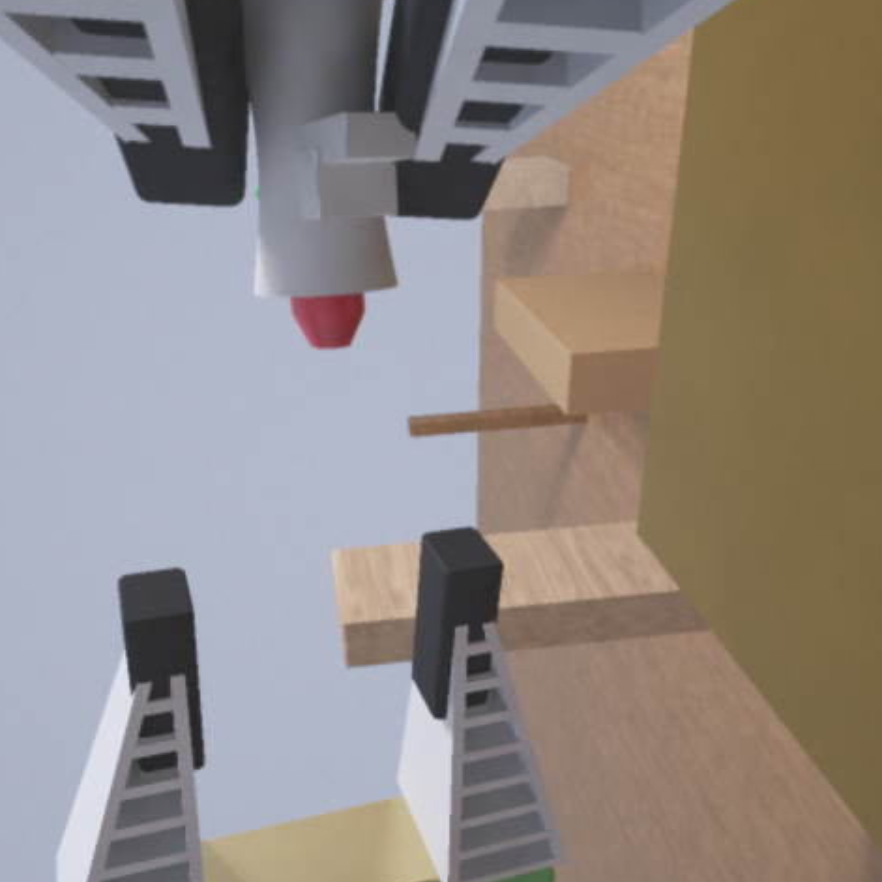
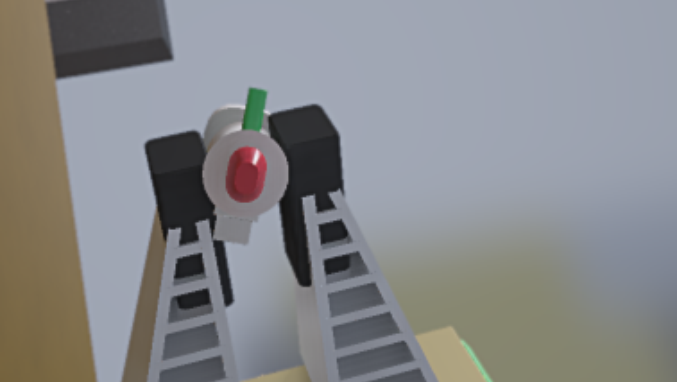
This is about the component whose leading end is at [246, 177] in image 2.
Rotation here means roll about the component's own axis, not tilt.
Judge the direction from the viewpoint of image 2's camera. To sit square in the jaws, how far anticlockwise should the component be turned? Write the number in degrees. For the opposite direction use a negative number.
+22
